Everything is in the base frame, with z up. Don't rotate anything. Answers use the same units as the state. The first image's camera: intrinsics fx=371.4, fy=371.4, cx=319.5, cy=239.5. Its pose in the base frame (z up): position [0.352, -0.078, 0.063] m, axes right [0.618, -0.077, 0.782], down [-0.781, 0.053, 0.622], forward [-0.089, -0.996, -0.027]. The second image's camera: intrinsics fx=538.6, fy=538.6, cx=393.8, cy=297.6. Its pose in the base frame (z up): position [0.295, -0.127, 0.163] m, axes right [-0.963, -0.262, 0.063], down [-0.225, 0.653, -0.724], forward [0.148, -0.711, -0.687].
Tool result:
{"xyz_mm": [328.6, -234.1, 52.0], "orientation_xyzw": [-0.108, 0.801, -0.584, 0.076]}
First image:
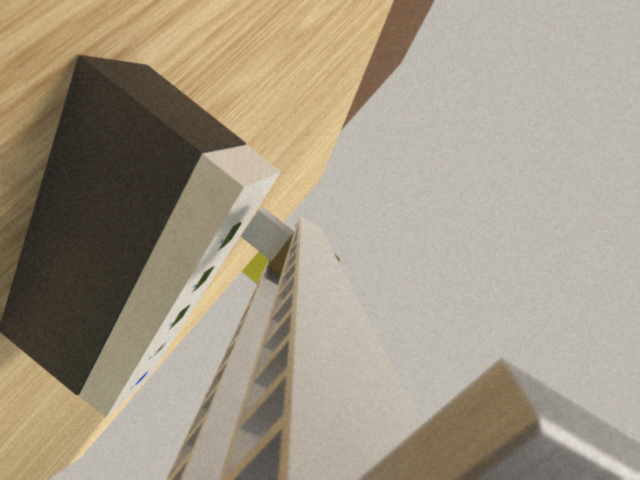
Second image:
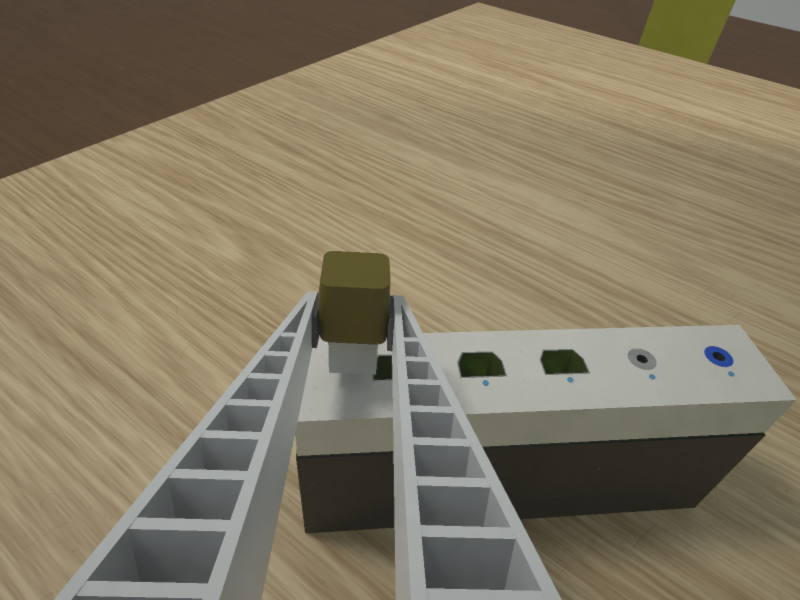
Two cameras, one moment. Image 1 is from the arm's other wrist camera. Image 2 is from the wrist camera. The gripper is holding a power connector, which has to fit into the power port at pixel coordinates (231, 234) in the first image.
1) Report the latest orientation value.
[-0.108, 0.801, -0.584, 0.076]
